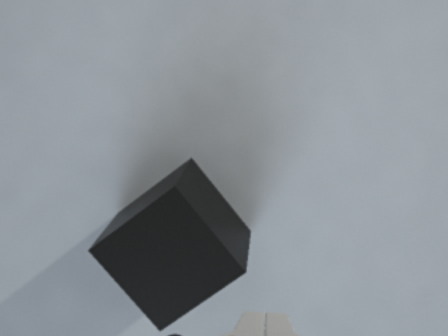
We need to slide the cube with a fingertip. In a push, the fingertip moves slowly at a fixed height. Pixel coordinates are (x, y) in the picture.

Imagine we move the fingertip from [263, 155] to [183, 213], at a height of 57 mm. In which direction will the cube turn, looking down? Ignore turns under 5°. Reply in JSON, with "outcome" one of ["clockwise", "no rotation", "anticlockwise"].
{"outcome": "anticlockwise"}
